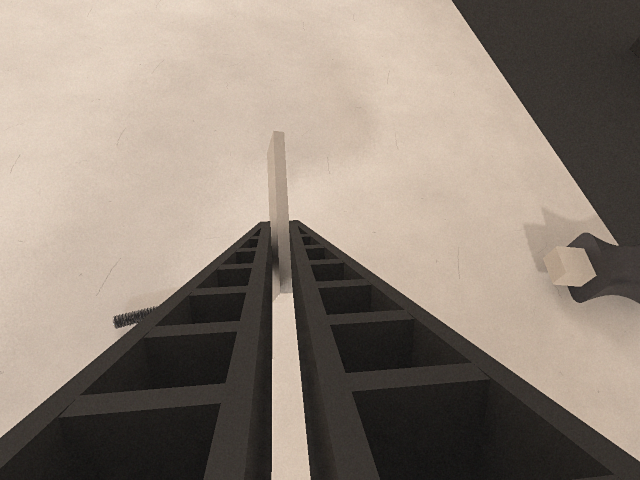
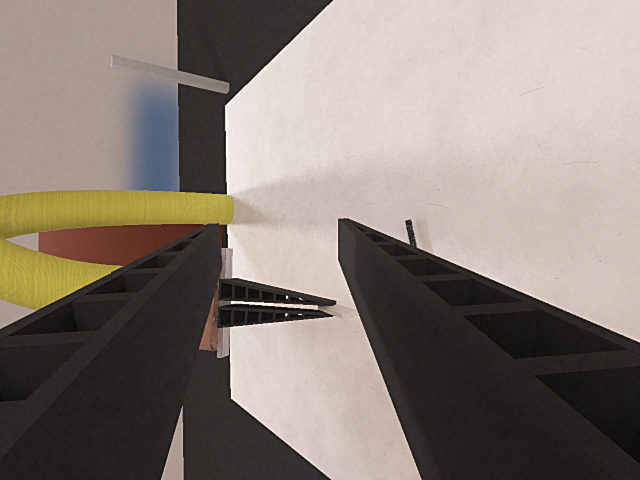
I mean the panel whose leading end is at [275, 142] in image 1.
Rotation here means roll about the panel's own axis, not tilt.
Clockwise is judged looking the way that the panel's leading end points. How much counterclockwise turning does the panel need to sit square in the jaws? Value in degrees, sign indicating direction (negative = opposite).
12
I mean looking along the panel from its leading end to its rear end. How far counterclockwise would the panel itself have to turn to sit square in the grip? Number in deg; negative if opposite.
-12
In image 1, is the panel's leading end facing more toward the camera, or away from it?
away
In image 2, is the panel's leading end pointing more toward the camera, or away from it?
toward
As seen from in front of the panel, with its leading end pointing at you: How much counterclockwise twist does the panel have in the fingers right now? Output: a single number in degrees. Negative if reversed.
12
